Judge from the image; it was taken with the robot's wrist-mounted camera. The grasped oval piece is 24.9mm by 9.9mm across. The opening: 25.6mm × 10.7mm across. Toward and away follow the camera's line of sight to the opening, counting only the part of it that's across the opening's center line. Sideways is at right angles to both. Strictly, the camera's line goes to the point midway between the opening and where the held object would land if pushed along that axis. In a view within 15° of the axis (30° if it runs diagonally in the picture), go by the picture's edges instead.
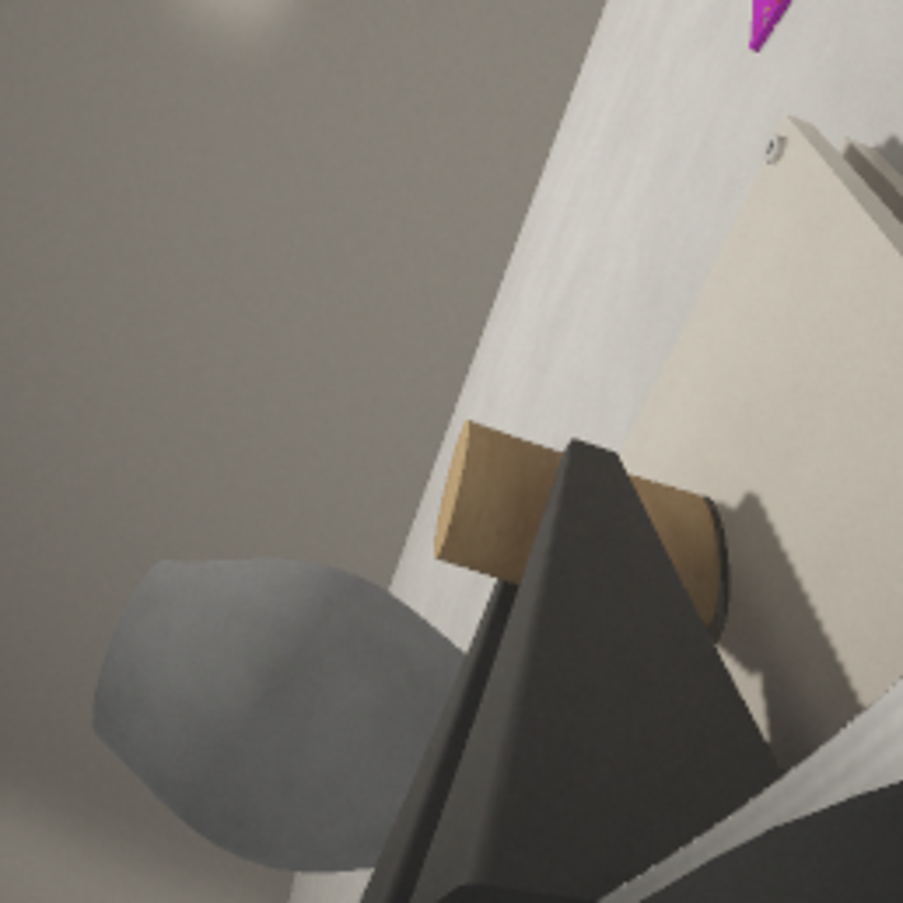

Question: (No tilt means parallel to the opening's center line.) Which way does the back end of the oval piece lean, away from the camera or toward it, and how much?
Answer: Toward the camera, 3 degrees.

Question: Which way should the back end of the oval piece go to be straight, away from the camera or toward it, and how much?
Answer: Away from the camera, 3 degrees.

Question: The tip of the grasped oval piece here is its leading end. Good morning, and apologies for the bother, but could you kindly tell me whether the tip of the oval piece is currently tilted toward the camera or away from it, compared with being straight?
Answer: Away

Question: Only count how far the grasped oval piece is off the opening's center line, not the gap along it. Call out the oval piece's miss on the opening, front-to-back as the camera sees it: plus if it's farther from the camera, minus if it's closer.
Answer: +1.9 mm

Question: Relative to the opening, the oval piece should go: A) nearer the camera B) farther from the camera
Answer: A

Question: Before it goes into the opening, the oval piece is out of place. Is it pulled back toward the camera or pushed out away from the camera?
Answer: Pushed out

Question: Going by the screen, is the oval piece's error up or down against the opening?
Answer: The error is up on the screen.
